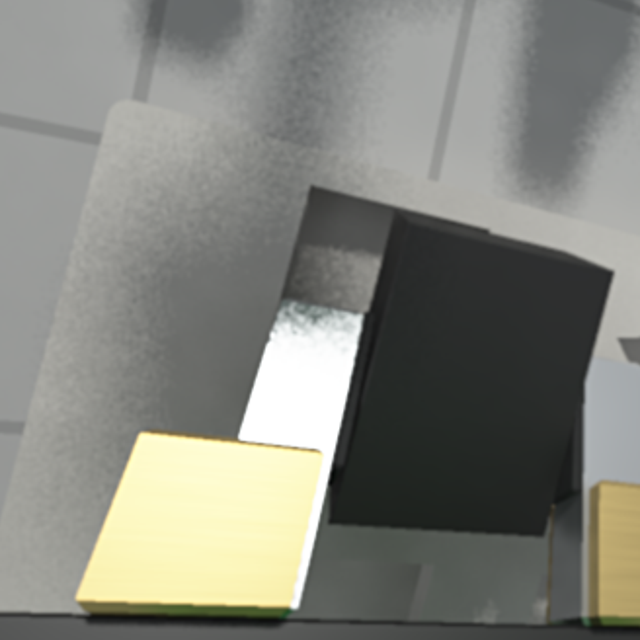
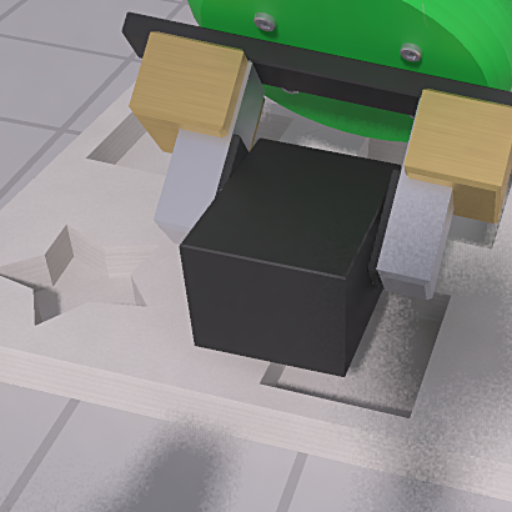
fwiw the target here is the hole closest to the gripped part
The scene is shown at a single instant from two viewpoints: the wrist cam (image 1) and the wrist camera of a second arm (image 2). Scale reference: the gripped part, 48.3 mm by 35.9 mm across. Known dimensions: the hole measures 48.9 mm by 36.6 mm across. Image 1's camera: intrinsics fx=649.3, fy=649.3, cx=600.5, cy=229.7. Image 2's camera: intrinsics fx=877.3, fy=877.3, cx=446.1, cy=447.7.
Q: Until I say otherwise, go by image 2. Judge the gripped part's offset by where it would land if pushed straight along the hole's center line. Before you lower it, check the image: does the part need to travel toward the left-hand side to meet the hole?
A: No
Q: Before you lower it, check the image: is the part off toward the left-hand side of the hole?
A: Yes
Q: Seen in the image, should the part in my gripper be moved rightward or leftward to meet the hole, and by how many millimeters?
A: Rightward, 15 mm
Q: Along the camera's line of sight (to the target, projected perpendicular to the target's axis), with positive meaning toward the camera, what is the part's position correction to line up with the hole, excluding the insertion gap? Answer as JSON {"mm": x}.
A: {"mm": 4}
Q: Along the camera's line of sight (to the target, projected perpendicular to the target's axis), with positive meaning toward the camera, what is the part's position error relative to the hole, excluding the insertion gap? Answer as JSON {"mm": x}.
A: {"mm": -4}
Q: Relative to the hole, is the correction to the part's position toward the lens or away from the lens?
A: Toward the lens
